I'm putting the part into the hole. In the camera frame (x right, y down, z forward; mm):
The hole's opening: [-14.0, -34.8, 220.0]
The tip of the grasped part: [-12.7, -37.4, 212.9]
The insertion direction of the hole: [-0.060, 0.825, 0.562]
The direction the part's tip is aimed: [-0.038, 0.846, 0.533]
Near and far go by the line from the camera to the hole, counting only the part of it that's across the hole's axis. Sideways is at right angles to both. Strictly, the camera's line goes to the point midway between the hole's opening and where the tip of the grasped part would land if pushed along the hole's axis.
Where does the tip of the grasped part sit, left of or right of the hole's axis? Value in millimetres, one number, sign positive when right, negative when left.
0.8
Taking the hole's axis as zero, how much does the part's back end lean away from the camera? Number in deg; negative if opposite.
2
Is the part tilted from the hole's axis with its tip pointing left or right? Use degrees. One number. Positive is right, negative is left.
1
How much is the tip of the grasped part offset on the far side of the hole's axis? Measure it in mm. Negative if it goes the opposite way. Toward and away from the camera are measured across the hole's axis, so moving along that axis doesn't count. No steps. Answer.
-4.4
